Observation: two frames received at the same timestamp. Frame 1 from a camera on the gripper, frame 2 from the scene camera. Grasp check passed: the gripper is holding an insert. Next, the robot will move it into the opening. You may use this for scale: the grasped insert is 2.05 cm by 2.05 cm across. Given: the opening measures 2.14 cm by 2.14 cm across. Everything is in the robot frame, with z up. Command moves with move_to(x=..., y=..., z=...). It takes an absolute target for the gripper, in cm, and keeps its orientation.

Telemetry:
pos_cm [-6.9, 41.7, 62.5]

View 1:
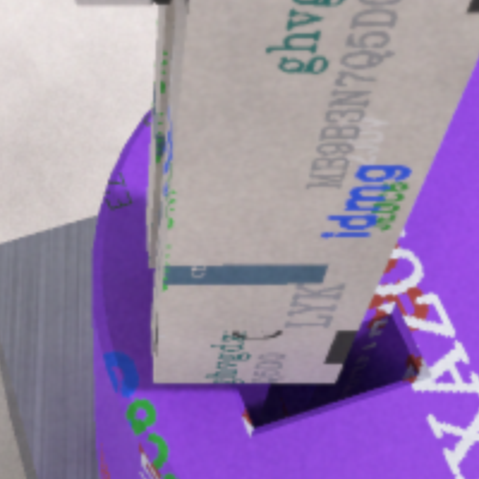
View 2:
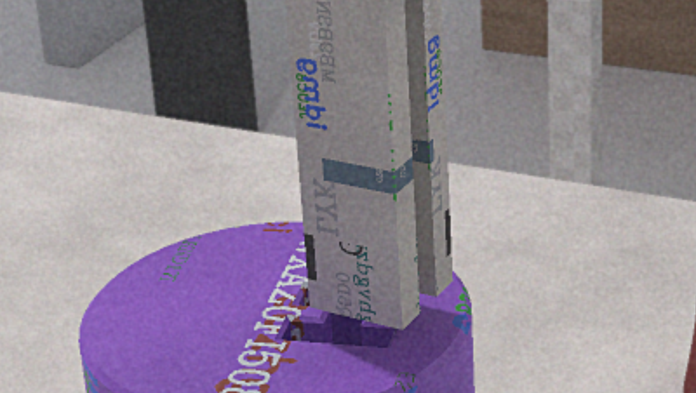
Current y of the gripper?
41.7 cm
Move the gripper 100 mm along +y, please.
move_to(x=-6.9, y=51.7, z=62.5)
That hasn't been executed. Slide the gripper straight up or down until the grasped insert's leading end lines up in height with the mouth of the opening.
move_to(x=-6.9, y=41.7, z=61.8)
